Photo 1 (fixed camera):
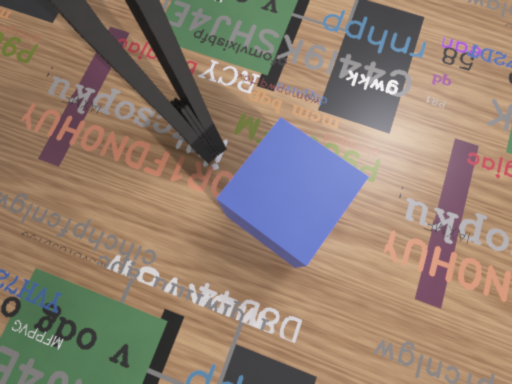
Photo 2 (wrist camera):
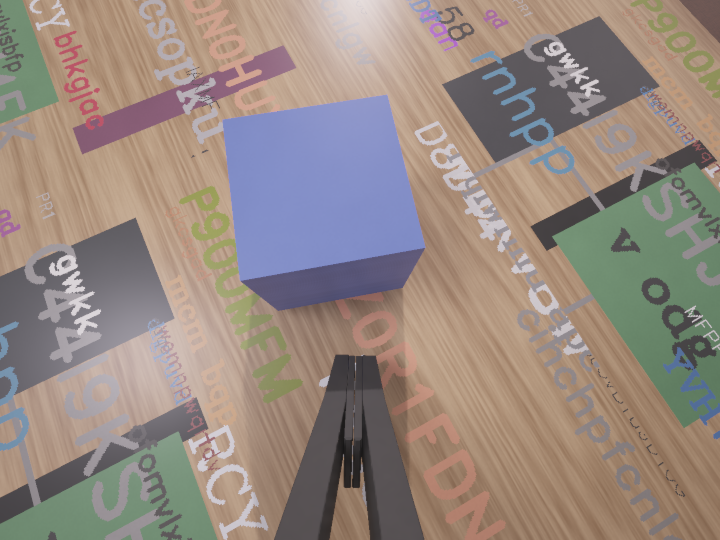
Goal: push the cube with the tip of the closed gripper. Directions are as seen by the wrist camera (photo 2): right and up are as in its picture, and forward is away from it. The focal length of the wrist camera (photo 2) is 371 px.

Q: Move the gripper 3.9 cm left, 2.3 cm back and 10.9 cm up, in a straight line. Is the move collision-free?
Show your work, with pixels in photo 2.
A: Path of the gripper's tip: (355, 377) to (220, 23)
Height above the table: 1.0 cm to 6.0 cm
After 2.5 cm, a finger hits the cube at (309, 287).
Answer: No.

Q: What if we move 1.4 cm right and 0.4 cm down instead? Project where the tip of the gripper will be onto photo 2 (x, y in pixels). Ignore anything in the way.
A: (394, 387)
